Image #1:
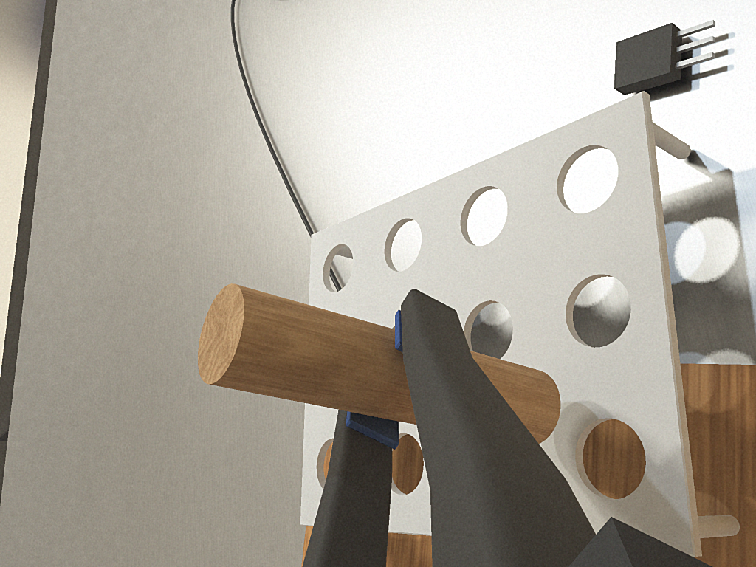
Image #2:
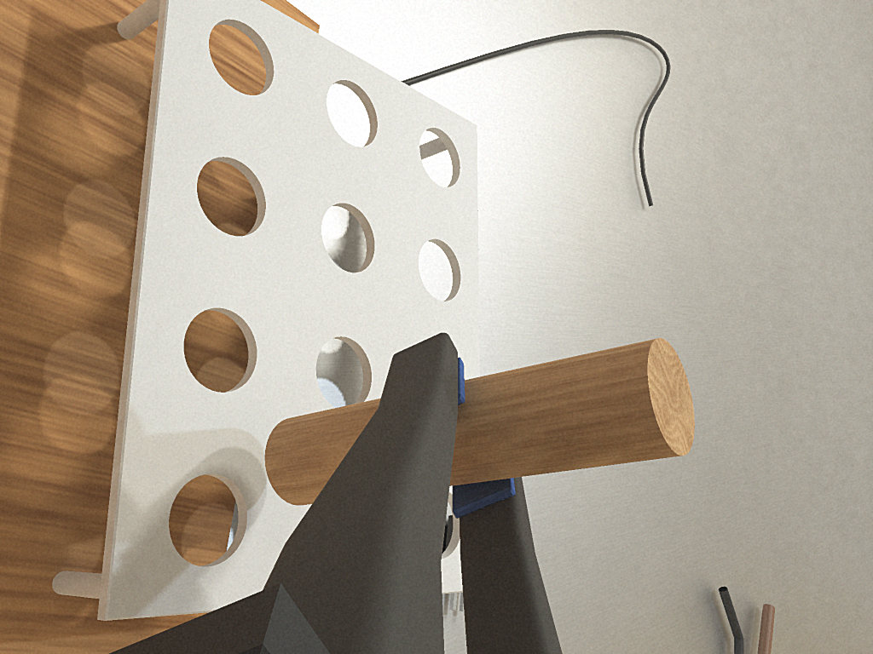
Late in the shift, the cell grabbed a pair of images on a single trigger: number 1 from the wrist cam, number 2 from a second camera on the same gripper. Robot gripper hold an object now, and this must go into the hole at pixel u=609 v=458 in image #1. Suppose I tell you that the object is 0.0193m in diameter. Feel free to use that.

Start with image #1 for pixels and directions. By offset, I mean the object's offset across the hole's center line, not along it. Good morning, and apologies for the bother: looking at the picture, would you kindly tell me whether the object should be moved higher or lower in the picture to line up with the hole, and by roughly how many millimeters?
Lower, by 10.6 mm

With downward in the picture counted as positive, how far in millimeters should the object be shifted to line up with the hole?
+10.6 mm

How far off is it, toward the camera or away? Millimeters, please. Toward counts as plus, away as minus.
-14.1 mm

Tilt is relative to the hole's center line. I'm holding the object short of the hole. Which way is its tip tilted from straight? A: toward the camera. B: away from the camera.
A

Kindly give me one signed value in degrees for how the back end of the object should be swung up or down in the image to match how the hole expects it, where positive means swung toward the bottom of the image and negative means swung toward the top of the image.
+5°
